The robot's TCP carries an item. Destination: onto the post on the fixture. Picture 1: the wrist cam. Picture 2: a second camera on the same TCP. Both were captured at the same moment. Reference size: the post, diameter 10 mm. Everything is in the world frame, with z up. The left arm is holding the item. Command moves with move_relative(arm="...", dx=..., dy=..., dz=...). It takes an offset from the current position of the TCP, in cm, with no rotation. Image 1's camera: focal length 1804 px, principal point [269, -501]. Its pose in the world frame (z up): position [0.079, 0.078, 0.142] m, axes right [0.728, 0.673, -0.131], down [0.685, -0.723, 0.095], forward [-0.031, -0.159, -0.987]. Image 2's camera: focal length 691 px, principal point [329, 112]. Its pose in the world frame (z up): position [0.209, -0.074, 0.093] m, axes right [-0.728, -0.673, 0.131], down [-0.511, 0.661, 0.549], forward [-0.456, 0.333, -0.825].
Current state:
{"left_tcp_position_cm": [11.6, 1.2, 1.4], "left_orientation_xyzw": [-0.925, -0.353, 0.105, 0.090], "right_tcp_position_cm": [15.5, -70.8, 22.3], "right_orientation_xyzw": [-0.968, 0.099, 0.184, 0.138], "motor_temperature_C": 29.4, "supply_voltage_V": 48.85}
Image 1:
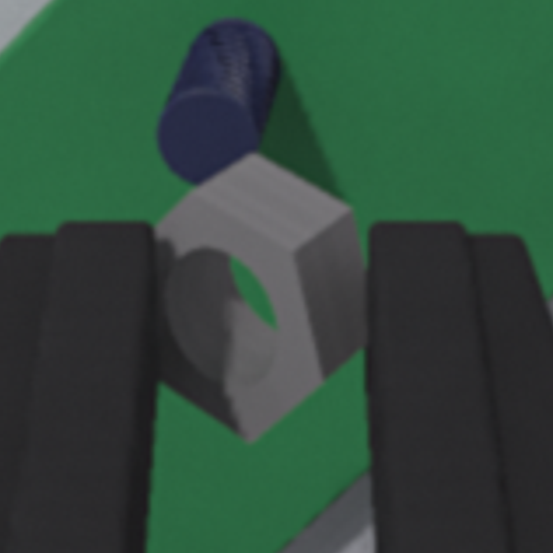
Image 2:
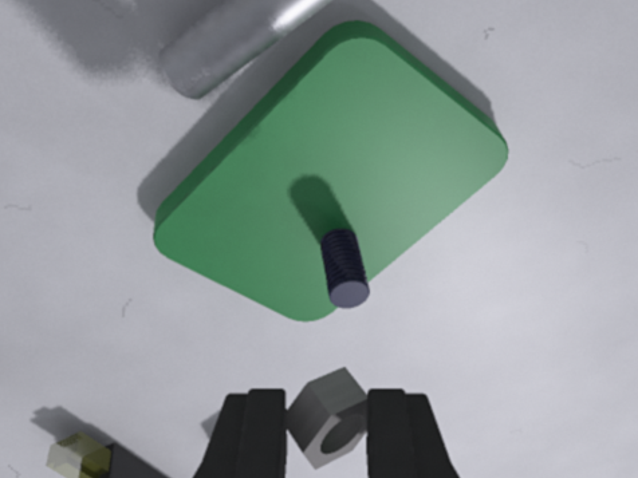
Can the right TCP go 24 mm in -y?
move_relative(arm="right", dx=0.0, dy=-2.4, dz=0.0)
